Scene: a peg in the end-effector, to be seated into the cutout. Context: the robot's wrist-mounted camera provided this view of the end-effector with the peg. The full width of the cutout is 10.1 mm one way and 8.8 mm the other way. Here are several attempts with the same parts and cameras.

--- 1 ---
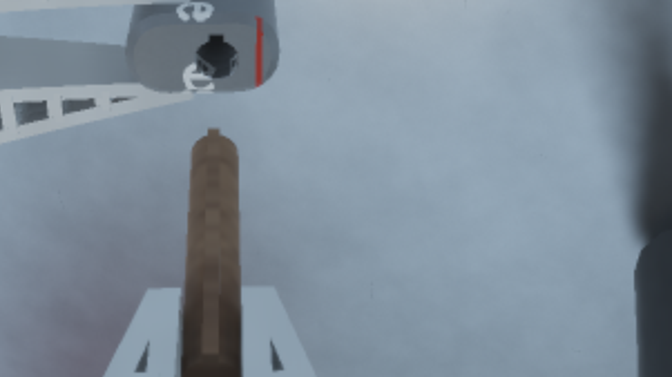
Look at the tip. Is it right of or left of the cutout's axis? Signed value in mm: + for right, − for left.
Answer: 0

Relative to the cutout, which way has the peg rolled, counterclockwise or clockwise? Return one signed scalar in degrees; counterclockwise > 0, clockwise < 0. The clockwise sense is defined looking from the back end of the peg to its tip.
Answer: 0

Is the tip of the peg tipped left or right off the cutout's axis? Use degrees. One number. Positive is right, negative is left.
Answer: 0

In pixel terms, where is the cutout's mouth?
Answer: [216, 59]

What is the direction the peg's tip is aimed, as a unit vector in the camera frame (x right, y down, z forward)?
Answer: [-0.03, -0.71, 0.70]

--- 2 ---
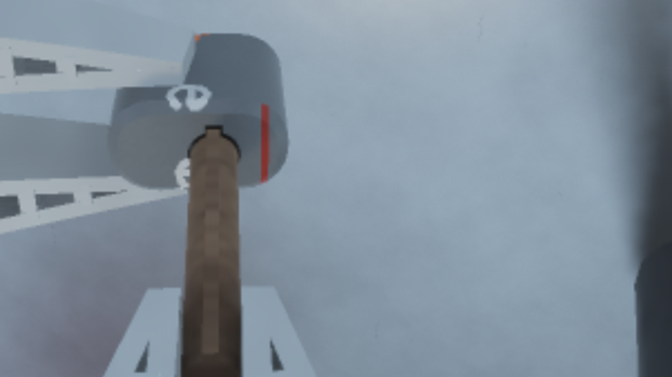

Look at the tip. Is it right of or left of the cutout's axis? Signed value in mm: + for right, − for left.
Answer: 0

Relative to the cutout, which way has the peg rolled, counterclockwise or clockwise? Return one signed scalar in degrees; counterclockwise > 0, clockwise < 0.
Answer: 0

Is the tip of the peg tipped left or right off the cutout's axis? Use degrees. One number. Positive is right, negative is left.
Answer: 0

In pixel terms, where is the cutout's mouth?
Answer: [214, 154]

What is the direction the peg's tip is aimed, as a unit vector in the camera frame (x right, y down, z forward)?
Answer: [-0.03, -0.70, 0.71]

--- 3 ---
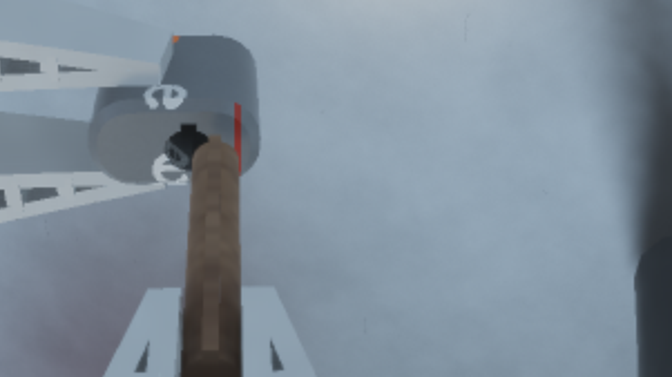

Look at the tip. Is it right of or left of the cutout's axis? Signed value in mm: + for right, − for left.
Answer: 5

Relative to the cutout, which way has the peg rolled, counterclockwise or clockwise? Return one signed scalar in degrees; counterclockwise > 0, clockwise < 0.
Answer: 0

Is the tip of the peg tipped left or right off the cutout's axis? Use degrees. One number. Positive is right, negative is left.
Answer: 0

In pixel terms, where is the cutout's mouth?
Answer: [189, 150]

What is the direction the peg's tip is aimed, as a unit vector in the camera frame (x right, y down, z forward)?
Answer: [-0.02, -0.68, 0.73]
